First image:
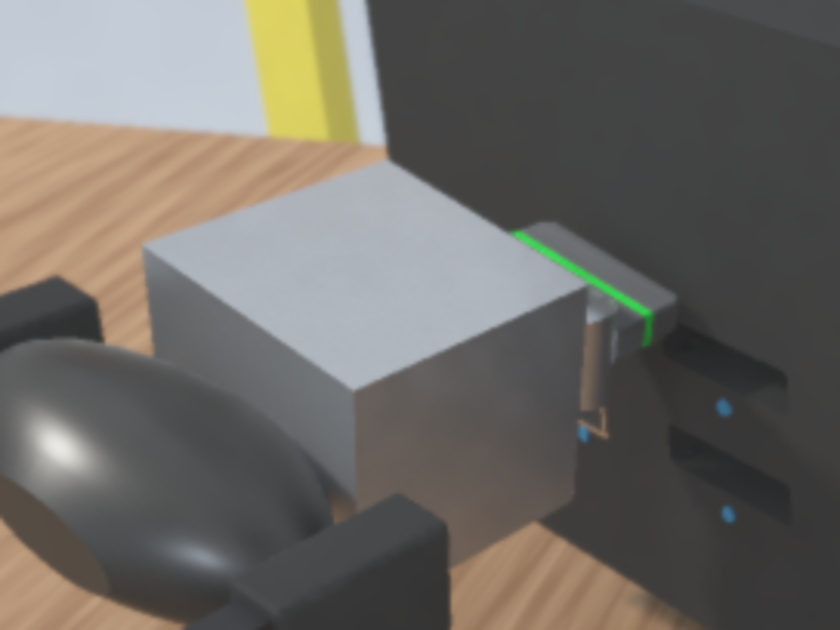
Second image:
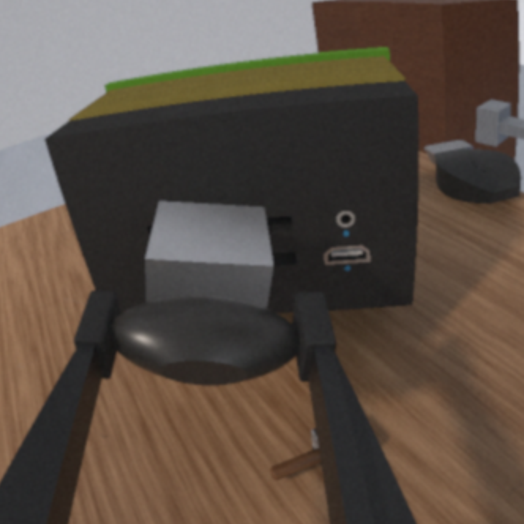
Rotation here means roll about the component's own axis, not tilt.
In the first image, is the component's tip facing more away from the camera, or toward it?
Away
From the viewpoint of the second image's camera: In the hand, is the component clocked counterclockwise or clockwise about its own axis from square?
Clockwise
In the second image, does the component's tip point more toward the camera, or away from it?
Away
